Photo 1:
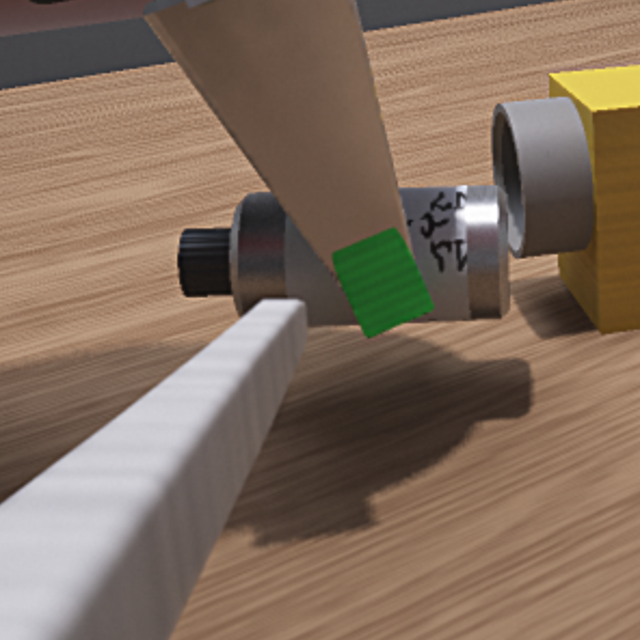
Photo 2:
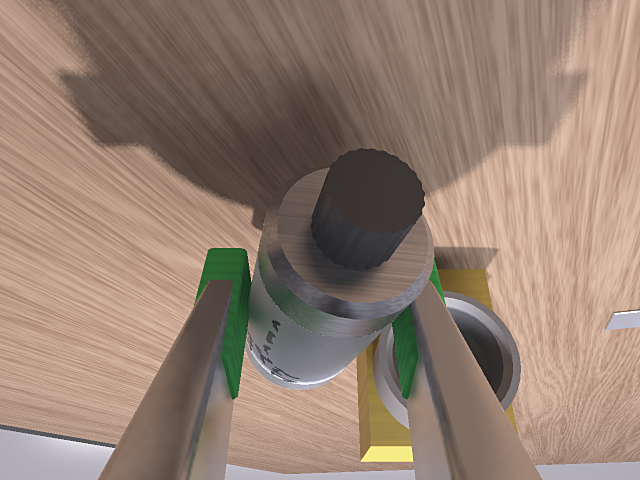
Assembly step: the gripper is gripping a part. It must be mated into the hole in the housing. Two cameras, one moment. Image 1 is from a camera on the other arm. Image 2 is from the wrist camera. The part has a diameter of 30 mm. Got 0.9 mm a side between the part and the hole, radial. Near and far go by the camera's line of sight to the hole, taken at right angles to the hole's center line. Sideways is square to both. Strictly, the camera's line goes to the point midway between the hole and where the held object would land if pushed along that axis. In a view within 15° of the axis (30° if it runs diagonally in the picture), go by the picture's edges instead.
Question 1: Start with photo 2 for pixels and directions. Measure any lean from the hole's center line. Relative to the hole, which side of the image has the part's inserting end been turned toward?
Left
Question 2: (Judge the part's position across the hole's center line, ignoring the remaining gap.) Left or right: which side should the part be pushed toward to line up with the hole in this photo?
right
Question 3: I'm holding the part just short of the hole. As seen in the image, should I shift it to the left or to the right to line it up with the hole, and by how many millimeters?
To the right, 41 mm
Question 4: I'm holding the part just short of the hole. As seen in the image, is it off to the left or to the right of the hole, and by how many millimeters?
To the left, 41 mm
